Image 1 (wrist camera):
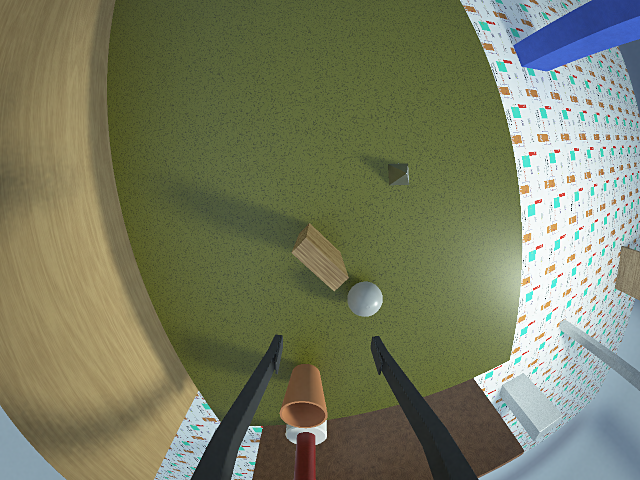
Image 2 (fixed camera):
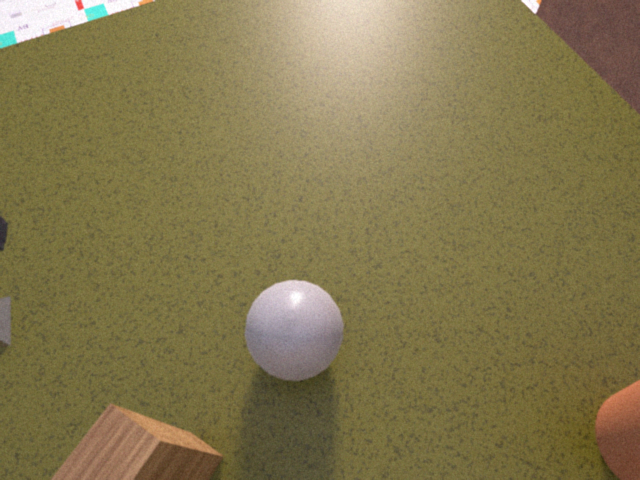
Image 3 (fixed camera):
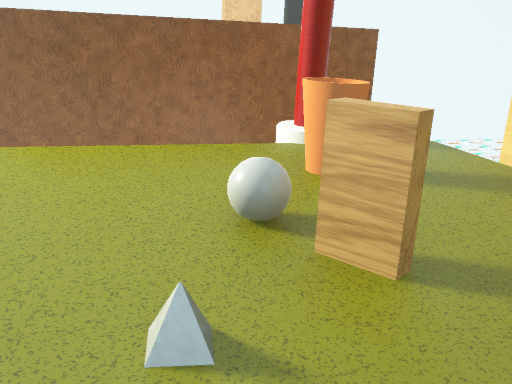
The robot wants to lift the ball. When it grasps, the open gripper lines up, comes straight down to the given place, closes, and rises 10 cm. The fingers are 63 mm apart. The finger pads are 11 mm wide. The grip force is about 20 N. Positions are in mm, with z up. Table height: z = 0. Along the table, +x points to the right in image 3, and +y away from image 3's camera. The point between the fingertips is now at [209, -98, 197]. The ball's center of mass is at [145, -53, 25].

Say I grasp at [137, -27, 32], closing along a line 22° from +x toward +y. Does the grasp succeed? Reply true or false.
false
